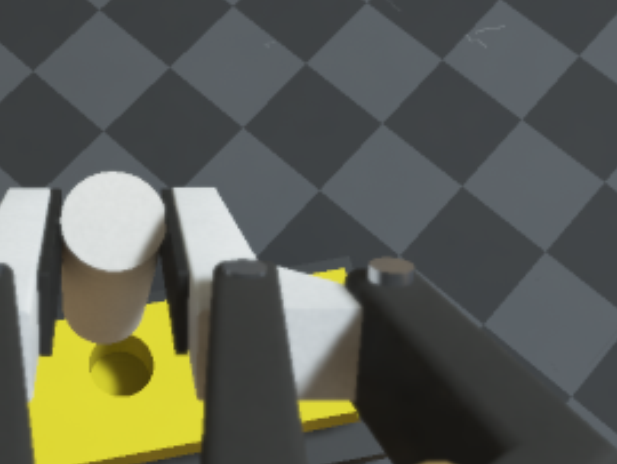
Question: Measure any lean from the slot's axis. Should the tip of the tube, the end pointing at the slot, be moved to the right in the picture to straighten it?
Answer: Yes

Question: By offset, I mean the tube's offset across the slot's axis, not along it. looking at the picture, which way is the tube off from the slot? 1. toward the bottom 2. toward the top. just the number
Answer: 1

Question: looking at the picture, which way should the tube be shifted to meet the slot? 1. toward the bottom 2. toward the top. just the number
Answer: 2

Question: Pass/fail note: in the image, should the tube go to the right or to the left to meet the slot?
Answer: To the right

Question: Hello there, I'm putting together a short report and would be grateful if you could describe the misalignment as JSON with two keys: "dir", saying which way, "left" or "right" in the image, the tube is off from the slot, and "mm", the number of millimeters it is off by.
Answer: {"dir": "left", "mm": 4}

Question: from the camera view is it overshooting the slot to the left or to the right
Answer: to the left
